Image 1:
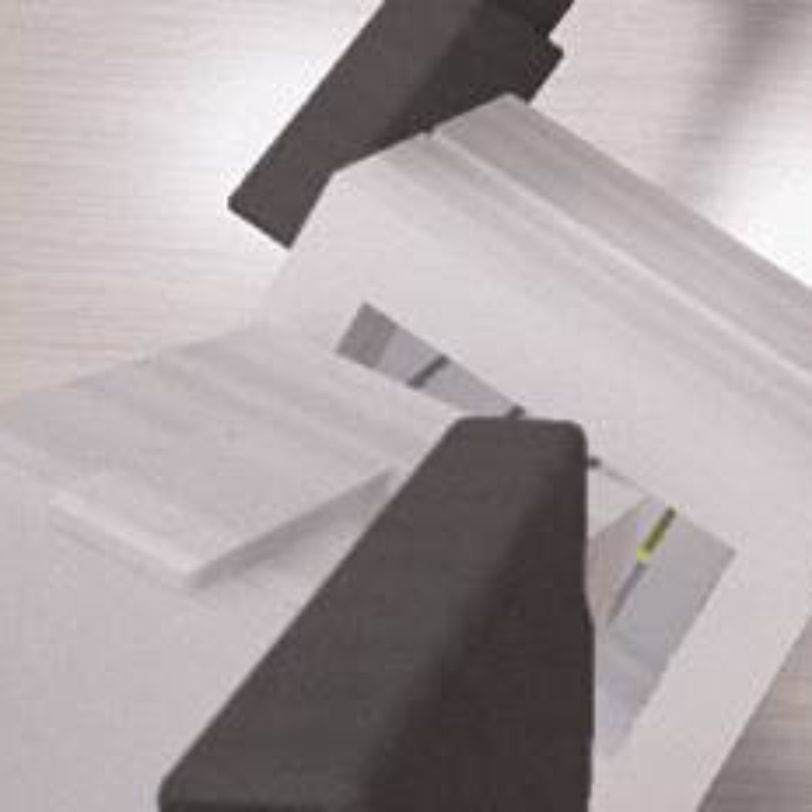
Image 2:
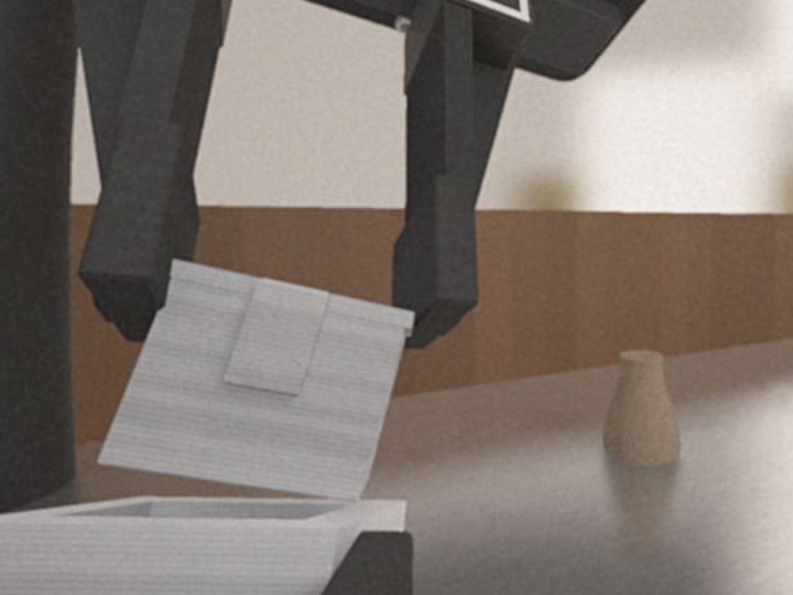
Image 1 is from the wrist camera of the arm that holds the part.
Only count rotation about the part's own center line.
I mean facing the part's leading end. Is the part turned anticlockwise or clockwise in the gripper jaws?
Anticlockwise
